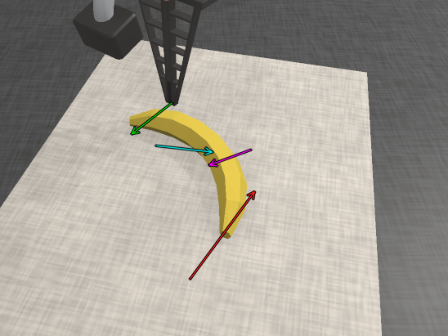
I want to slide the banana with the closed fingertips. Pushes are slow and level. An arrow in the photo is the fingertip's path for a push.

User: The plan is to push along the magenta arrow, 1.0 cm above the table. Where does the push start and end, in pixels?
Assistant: From [250, 149] to [209, 165]

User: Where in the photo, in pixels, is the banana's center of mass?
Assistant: [202, 152]

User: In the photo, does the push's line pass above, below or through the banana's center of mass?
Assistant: Below it

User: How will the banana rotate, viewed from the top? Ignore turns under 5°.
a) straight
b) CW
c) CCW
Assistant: b
